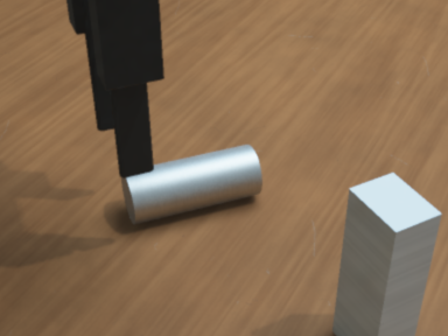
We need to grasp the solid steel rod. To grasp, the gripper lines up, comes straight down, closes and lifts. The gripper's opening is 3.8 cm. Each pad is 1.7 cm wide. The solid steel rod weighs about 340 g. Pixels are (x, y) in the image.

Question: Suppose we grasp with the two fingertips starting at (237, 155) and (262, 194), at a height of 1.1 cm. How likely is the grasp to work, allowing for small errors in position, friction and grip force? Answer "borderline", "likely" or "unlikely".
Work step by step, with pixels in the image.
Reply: Way in: clear.
The fingers overlap it by 1.7 cm from their tips.
Width at the pads: 2.7 cm
Once gripped, the pads press on it head-on.
Weight: about 340 g
Center of mass: (191, 183), 3.2 cm horizontally from the middle of where it's gripped
The pads can hold that.
Answer: likely
